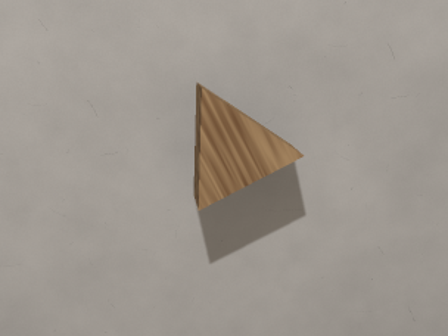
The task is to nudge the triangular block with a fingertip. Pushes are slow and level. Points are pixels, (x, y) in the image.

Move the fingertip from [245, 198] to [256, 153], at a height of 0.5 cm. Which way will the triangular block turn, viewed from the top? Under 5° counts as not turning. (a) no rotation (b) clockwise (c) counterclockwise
c
